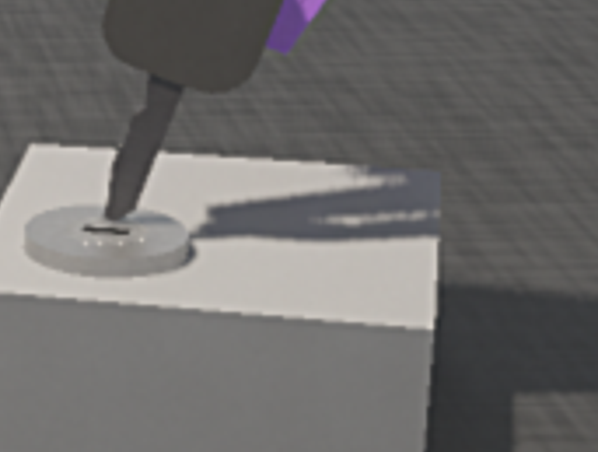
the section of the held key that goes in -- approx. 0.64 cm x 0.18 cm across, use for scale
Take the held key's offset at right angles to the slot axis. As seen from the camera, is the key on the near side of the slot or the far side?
far
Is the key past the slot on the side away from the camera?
Yes
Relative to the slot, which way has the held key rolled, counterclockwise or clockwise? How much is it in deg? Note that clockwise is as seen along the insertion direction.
Can't tell exactly from this view: somewhere between 14° clockwise and 24° counterclockwise. I'd look again from closer, or from another side.
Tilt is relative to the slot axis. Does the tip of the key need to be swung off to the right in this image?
Yes.
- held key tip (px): (109, 218)
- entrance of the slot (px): (106, 230)
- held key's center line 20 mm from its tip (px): (156, 99)
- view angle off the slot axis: 70°
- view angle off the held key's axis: 73°
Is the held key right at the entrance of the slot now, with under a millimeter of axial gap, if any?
yes
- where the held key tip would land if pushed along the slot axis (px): (109, 221)
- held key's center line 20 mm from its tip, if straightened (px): (114, 92)
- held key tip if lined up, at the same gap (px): (106, 227)
